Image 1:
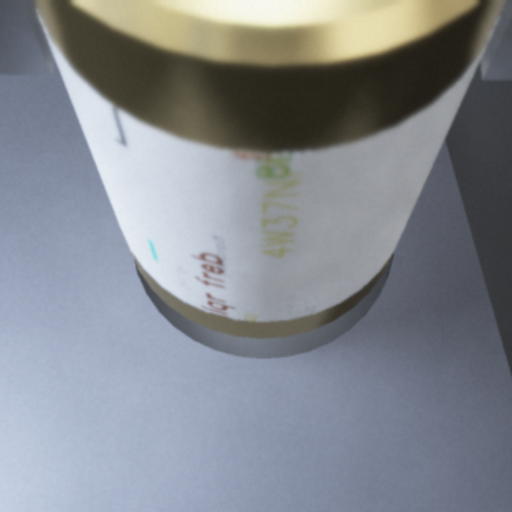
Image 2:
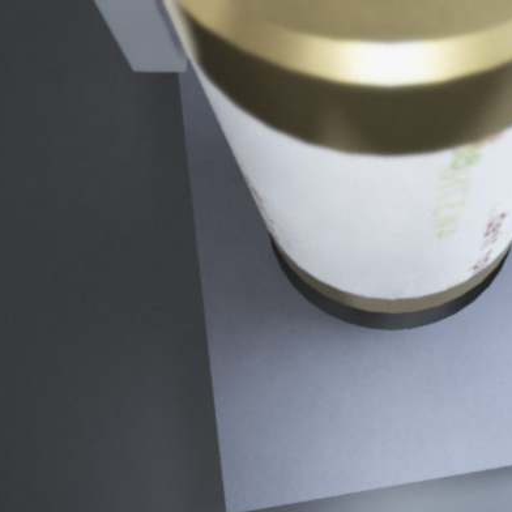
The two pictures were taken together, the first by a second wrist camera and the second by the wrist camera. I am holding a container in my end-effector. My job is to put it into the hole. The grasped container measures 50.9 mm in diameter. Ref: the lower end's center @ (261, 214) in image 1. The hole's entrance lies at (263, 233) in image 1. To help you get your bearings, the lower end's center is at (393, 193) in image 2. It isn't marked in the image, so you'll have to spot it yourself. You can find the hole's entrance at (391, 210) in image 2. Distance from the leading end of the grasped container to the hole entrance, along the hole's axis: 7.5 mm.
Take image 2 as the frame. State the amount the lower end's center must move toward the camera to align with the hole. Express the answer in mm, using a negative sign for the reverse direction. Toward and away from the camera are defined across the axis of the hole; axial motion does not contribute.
0.0
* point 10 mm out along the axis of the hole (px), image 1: (264, 207)
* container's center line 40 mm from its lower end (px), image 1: (266, 60)
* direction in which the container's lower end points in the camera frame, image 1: [-0.02, 0.27, 0.96]
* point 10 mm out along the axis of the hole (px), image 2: (391, 187)
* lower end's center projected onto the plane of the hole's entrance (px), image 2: (393, 210)
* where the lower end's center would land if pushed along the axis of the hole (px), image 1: (261, 233)
